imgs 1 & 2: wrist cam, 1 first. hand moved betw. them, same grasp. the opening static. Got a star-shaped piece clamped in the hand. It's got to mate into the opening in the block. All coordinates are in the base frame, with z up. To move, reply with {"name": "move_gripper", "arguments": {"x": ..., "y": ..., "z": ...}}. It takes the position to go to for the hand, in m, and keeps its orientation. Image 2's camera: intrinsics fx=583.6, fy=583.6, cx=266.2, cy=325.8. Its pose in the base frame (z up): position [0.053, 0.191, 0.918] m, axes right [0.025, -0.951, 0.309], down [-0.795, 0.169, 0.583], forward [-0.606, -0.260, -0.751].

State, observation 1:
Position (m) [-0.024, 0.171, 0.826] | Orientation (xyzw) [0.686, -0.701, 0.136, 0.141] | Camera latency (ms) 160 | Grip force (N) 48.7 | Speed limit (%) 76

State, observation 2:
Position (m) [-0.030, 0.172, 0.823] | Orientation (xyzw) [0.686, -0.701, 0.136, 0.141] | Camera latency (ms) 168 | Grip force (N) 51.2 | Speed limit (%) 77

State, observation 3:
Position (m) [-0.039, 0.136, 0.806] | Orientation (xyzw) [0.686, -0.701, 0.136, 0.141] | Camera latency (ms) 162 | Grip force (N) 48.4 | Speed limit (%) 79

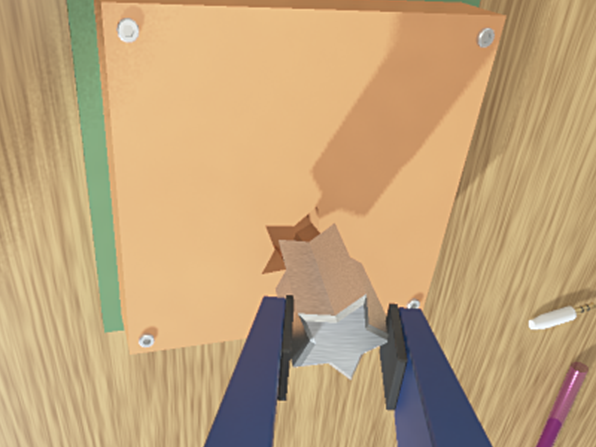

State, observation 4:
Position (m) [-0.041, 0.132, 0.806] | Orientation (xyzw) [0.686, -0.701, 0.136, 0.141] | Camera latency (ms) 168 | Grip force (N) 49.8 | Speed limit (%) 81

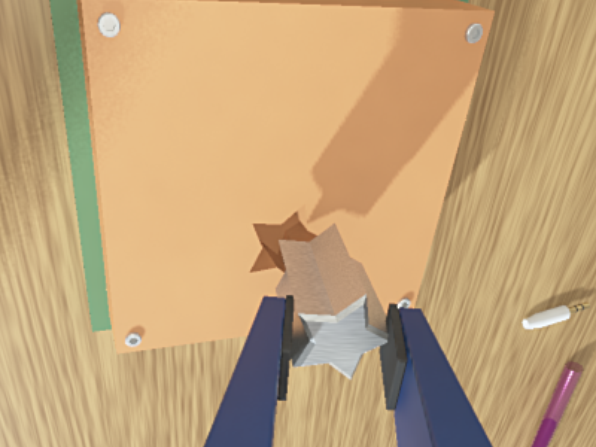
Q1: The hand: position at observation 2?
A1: [-0.030, 0.172, 0.823]
